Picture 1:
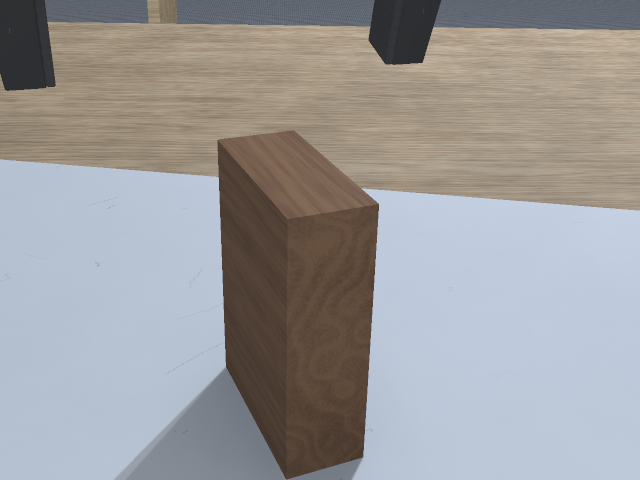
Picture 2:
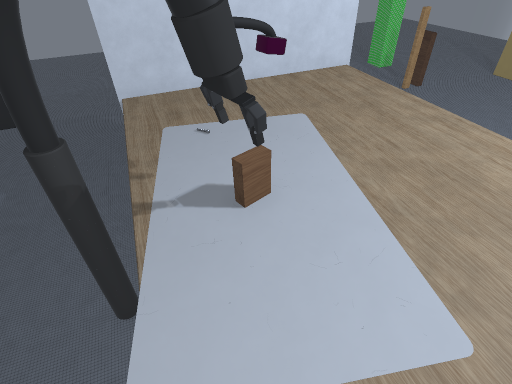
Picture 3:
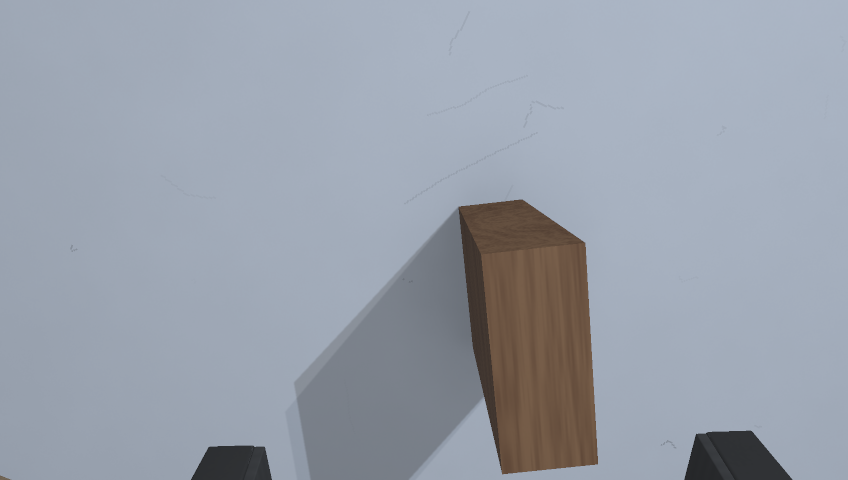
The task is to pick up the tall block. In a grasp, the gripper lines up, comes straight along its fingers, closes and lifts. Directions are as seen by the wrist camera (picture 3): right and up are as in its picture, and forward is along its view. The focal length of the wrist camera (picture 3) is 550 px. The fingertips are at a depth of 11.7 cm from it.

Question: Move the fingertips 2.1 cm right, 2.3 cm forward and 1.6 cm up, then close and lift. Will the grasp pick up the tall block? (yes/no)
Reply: no
